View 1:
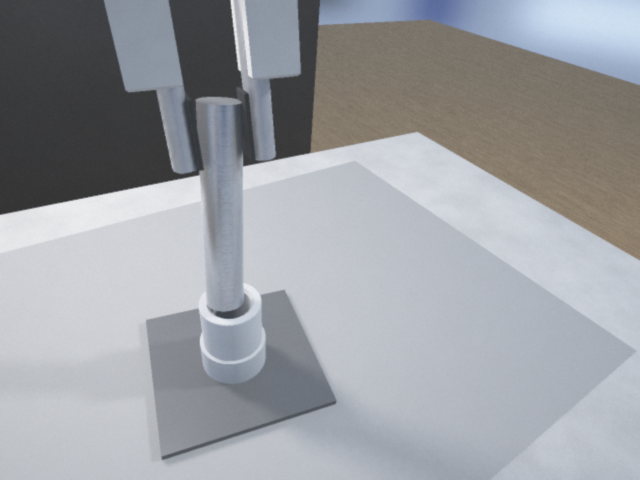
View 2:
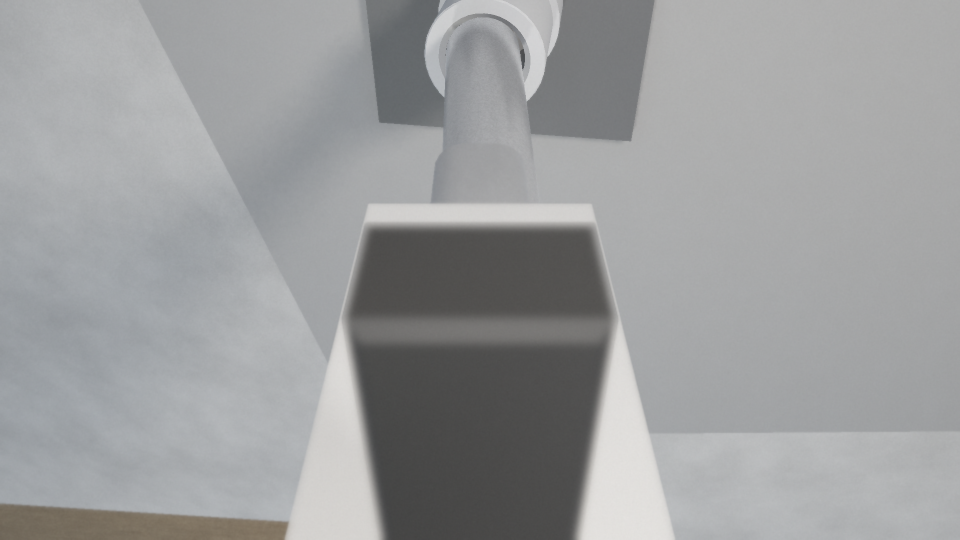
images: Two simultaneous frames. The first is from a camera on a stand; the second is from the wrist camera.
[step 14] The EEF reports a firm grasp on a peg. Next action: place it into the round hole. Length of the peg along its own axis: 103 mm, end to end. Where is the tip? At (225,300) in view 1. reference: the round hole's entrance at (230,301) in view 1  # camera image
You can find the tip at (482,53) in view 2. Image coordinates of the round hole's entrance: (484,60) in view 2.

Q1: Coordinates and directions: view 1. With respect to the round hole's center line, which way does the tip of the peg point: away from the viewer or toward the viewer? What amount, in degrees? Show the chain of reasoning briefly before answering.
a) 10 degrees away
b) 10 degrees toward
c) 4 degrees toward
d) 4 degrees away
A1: Tip at (225,300)
50 mm back along its center line: (222,213)
If it were straight, that would be at (218,223)
The difference has a component of 10.7 px away from the viewer
At about 1.19 px/mm, that's 10.7 / 1.19 = 9.0 mm
Its tail end leans asin(9.0 / 50) = 10° that way, so its tip points toward the viewer
Answer: b
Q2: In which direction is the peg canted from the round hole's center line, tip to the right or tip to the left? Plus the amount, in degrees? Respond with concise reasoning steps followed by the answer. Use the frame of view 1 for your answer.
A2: Tip at (225,300)
50 mm back along its center line: (222,213)
If it were straight, that would be at (218,223)
The difference has a component of 4.6 px to the right
At about 2.17 px/mm, that's 4.6 / 2.17 = 2.1 mm
Its tail end leans asin(2.1 / 50) = 2° that way, so its tip points to the left
Answer: 2 degrees left
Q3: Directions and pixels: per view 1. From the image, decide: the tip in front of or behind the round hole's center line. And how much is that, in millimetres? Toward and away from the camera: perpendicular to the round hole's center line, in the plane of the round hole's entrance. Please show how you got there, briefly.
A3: View 1: tip at (225,300), round hole at (230,301)
View 2: tip at (482,53), round hole at (484,60)
Let g be the gap along the axis, d the offset away from view 1's camera, and s the offset to the right in view 1
s ≈ -2.6 mm
In view 1 it looks 1.0 mm out along the axis: 0.71 g + 0.71 d + 0.01 s = 1.0
In view 2 it looks -0.9 mm across the axis (right is positive): 0.99 d + 0.17 s = -0.9
Solving: g = 1.9 mm, d = -0.5 mm
Answer: 0.5 mm in front
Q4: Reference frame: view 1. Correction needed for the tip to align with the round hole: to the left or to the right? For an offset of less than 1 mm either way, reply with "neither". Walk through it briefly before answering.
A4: Tip at (225,300), round hole at (230,301)
Gap along the axis ≈ 1.9 mm
Pushed straight in, it lands at (225,303)
Its miss has a component of 5.1 px to the left
Scale that way ≈ 1.91 px/mm
Offset = 5.1 / 1.91 = 2.7 mm
Answer: right
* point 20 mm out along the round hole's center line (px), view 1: (228,273)
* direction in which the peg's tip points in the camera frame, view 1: [-0.07, 0.89, 0.44]
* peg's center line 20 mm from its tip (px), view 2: (484,91)
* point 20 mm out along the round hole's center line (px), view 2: (472,92)
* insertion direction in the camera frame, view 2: [0.15, -0.64, 0.75]
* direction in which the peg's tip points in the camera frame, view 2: [-0.02, -0.70, 0.71]
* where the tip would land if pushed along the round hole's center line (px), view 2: (483,50)
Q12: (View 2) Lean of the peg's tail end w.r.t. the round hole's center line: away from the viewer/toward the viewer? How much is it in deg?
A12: 1 degree away
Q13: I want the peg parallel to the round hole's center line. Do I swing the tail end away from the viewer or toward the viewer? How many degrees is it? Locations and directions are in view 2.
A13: 1 degree toward
